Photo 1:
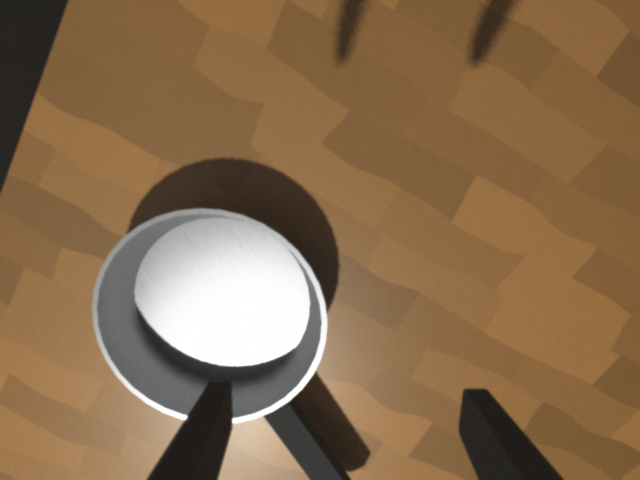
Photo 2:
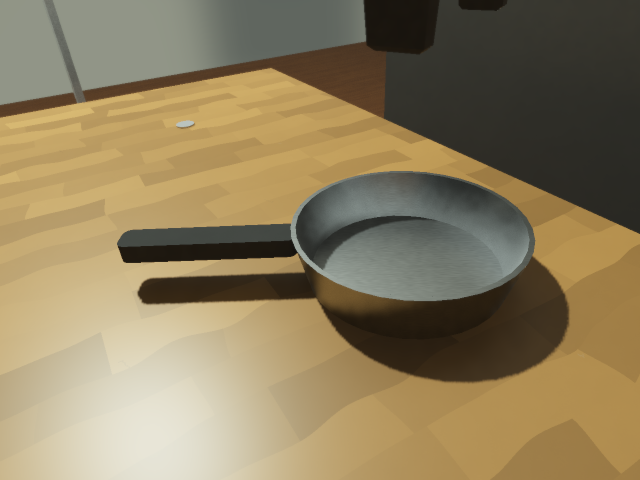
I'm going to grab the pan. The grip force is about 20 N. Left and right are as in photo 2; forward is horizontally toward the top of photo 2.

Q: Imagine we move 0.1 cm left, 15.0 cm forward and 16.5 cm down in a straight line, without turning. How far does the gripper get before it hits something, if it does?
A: About 19.3 cm
